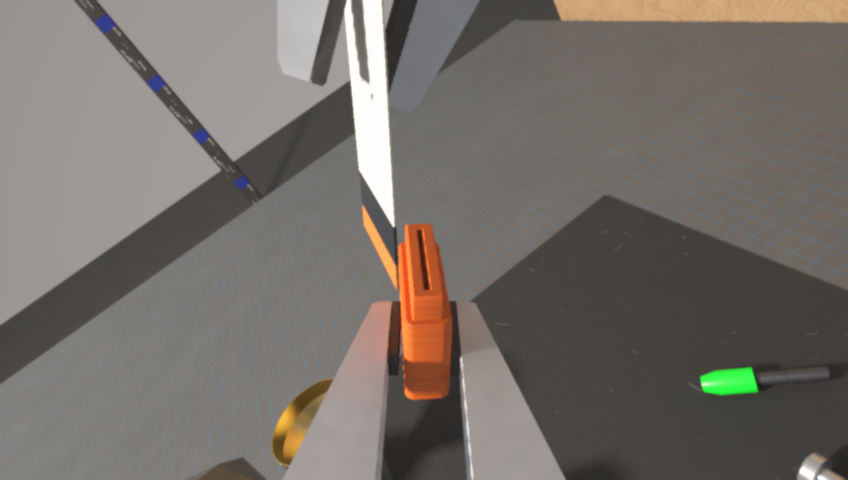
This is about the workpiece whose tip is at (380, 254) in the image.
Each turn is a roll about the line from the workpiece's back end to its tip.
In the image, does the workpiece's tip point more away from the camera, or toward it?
away
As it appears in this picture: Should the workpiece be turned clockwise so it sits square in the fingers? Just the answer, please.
yes
